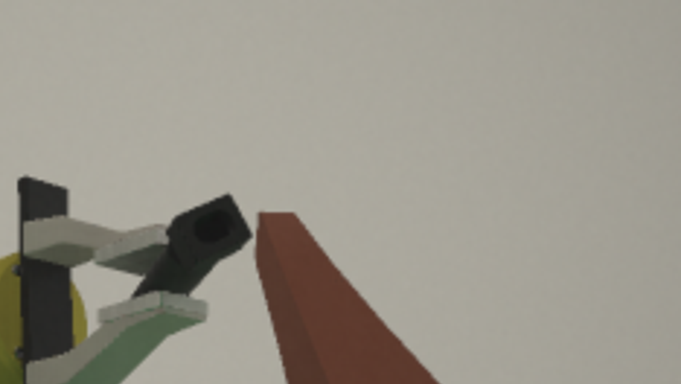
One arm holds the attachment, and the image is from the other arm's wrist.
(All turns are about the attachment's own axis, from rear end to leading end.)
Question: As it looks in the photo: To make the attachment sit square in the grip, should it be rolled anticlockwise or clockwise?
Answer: Clockwise
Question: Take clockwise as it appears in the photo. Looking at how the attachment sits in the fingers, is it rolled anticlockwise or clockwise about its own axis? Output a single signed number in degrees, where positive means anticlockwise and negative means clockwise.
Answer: 24
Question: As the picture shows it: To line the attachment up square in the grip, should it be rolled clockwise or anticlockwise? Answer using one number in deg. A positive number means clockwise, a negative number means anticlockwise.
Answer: 24
